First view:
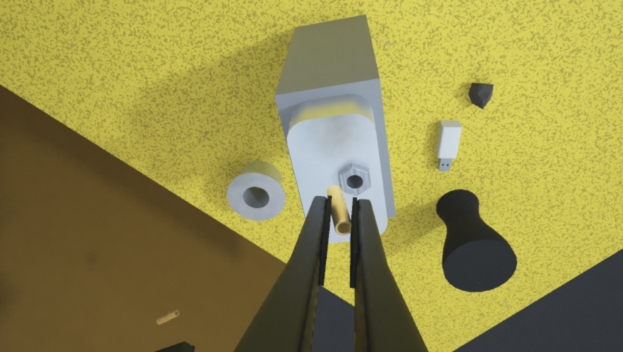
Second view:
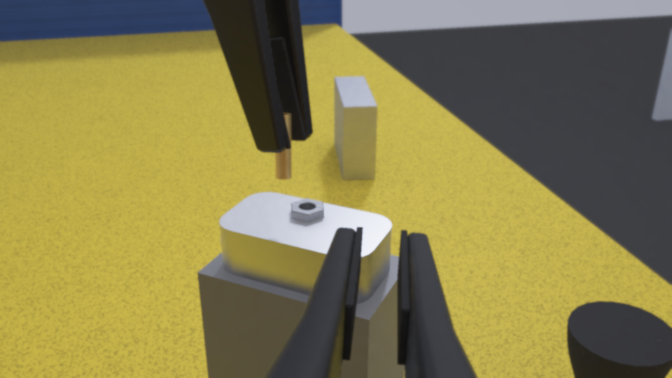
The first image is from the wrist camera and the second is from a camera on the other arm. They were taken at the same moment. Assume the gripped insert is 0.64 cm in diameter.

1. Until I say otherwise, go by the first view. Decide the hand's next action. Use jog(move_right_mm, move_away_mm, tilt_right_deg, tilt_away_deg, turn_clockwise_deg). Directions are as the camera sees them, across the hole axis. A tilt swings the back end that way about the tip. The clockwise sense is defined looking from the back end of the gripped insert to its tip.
jog(8.5, 5.2, -8, 4, 0)
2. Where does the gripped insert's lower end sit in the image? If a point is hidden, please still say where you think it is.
(334, 192)
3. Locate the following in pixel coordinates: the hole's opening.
(354, 182)
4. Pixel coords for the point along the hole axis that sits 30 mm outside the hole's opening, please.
(357, 226)
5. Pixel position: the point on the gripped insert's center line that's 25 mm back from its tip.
(343, 227)
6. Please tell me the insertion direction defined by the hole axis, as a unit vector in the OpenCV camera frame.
[0.05, -0.53, 0.85]
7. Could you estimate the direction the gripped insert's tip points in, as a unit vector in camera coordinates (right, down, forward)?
[-0.09, -0.46, 0.89]
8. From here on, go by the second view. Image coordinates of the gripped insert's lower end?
(283, 177)
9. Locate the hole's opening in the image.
(307, 206)
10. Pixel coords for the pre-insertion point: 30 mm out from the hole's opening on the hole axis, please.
(306, 137)
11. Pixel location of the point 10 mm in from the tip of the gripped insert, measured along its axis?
(283, 152)
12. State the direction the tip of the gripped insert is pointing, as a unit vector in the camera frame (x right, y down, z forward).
[-0.01, 0.96, 0.28]
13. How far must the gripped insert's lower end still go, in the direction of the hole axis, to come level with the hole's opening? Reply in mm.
14.8 mm
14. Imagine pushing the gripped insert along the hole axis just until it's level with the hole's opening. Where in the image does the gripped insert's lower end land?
(284, 210)
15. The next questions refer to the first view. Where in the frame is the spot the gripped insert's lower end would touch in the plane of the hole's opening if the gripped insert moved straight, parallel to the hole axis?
(334, 172)
